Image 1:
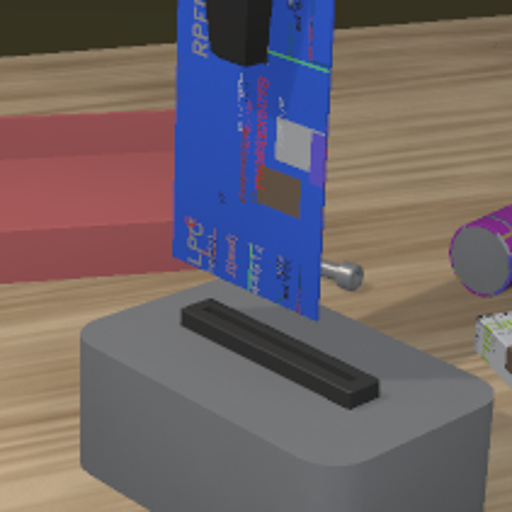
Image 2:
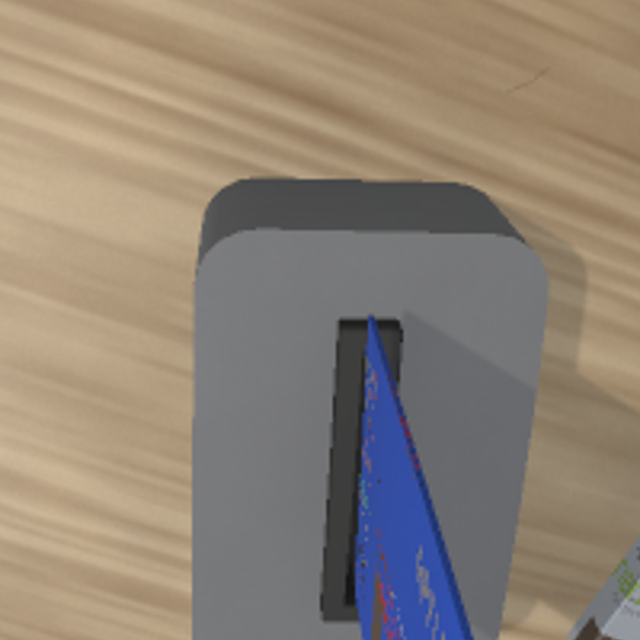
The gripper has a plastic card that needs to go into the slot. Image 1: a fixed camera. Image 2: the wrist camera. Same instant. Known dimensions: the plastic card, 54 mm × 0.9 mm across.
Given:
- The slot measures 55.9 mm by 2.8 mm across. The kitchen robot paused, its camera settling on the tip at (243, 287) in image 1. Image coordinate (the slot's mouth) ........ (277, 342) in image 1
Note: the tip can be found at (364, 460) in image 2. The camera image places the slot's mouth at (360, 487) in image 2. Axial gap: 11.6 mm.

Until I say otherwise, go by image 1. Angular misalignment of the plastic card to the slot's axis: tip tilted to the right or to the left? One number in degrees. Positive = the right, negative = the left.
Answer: 0.0
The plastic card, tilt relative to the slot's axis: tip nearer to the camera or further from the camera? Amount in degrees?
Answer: 0.0°
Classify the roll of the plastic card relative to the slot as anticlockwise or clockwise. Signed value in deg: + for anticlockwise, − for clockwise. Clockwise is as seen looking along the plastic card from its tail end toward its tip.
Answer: 1.2
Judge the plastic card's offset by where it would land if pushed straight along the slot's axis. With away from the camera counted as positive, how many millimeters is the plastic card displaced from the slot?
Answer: 7.8 mm
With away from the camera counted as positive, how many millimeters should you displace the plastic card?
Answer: -7.8 mm
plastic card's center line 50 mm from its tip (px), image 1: (249, 105)
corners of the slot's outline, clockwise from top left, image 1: (201, 308), (209, 306), (358, 378), (350, 381)
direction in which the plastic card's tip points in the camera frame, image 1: [-0.07, 0.93, 0.35]
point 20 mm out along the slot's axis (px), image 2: (372, 544)
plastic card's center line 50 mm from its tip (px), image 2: (401, 636)
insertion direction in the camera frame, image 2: [0.00, -0.29, 0.96]
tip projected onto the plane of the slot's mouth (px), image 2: (357, 430)
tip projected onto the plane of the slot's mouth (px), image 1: (241, 328)
